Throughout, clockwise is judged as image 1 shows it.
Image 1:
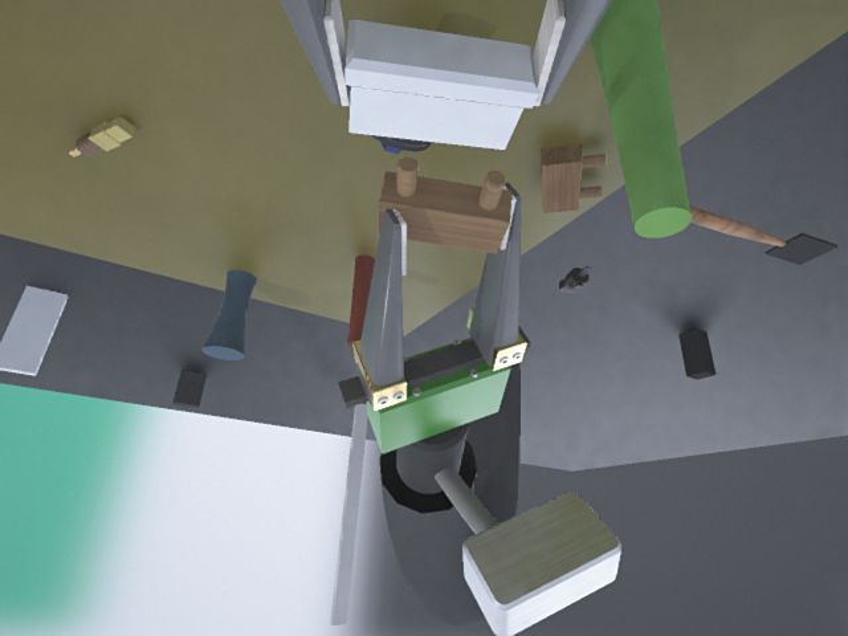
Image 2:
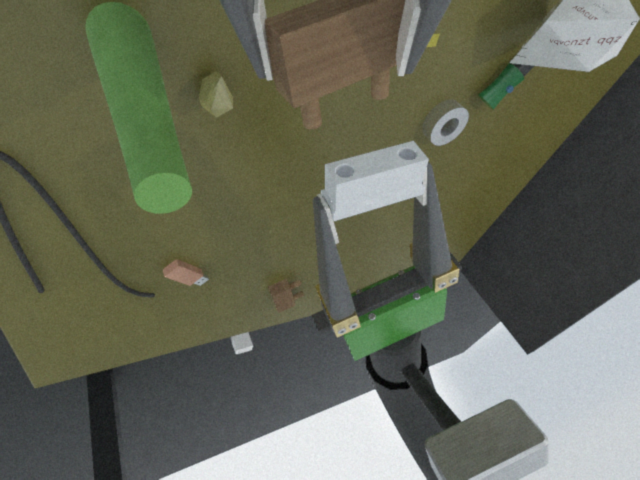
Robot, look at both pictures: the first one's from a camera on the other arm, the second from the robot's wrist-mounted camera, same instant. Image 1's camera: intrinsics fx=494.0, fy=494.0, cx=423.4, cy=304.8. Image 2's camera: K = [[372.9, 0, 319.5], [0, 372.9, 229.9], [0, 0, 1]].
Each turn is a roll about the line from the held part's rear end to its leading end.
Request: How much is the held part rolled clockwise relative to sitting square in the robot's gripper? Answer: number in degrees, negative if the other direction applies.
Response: 28
